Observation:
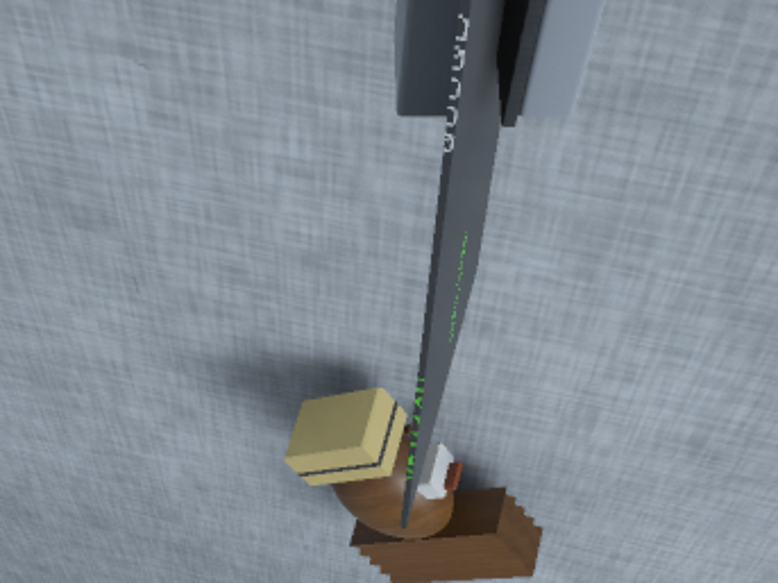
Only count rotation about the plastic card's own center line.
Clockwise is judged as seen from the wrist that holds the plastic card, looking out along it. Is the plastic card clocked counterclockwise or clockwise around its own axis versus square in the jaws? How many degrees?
Clockwise, 15°
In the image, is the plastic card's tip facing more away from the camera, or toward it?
Away
